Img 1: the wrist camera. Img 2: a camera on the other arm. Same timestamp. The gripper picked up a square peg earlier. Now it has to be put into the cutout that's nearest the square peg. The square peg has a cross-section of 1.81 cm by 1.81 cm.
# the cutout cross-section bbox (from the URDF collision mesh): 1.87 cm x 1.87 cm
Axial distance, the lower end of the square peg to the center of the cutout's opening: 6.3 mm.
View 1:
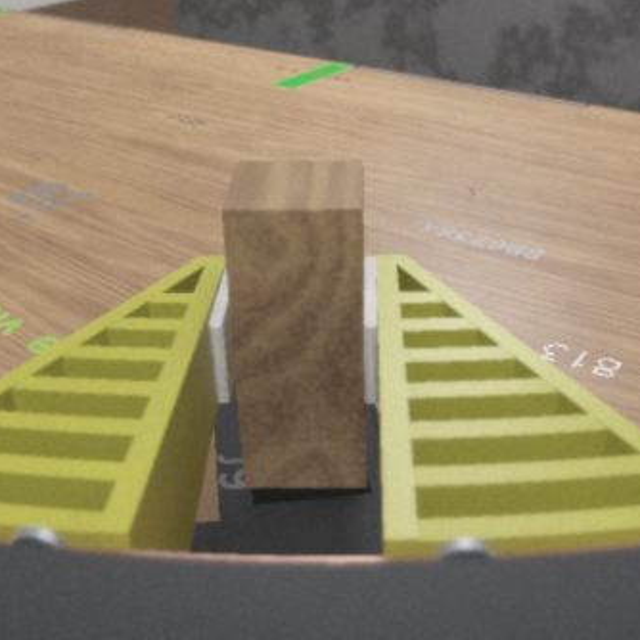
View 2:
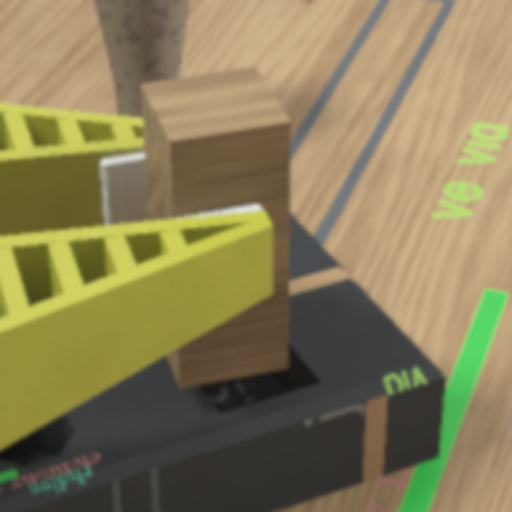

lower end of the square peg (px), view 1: (308, 451)
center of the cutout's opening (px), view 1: (306, 463)
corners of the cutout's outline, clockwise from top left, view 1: (246, 436), (353, 426), (372, 492), (253, 504)
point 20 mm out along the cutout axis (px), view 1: (301, 363)
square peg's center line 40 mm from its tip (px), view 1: (297, 221)
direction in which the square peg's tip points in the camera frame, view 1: [0.02, 0.96, 0.26]
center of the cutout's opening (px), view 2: (246, 366)
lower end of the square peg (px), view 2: (219, 345)
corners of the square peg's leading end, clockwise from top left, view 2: (153, 322), (255, 304), (288, 368), (179, 388)
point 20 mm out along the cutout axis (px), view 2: (245, 269)
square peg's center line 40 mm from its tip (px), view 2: (214, 135)
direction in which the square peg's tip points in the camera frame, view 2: [0.07, 0.81, 0.58]
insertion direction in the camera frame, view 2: [0.07, 0.81, 0.58]
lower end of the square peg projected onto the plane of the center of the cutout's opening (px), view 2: (219, 374)
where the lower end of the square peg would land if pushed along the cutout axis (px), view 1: (310, 482)
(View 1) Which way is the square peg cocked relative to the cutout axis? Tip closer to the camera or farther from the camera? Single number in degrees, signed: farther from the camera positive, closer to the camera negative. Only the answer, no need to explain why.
0
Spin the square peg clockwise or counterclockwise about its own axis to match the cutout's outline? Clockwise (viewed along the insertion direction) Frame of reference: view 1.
counterclockwise
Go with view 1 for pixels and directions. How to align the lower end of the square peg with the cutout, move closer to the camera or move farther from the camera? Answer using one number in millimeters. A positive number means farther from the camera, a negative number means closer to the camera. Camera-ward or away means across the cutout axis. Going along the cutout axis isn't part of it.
5
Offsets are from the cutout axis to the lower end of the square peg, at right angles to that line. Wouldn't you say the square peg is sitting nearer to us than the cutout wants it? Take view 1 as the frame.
Yes
